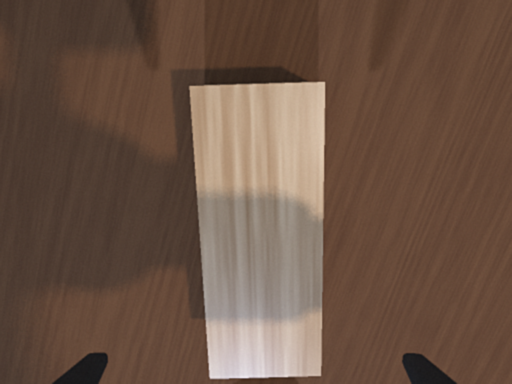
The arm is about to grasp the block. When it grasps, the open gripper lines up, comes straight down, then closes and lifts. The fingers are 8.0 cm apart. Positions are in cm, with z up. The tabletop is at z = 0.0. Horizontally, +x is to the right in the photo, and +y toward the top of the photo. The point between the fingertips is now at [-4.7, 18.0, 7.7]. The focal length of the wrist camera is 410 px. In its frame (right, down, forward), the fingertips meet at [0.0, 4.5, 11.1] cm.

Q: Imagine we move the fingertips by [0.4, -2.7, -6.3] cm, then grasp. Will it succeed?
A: Yes.

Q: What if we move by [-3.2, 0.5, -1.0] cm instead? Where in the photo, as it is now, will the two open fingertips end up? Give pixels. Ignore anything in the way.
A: [10, 320] and [284, 321]
